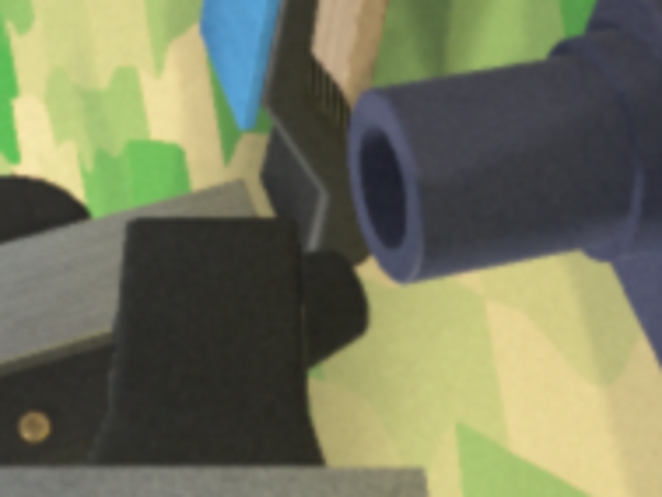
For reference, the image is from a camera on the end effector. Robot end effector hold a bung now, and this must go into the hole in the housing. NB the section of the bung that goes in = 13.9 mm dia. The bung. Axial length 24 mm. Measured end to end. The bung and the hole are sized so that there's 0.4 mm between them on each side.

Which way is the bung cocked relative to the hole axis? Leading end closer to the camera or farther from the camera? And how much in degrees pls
12 degrees farther

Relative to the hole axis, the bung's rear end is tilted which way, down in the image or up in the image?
down

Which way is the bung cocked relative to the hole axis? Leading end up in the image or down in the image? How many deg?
10 degrees up

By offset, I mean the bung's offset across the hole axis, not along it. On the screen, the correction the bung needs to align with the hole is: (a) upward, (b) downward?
(a) upward

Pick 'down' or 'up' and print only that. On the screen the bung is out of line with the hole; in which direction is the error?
down

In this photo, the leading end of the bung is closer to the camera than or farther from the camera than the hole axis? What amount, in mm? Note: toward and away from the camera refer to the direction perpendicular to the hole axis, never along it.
6 mm closer

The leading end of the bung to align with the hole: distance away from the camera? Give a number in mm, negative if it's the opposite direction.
6
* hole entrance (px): (382, 187)
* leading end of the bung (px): (340, 293)
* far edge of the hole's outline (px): (362, 193)
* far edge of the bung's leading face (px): (317, 298)
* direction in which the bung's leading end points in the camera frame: [0.84, -0.34, 0.43]
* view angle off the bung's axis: 61 degrees
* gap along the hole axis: 9 mm
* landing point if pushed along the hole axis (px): (416, 278)
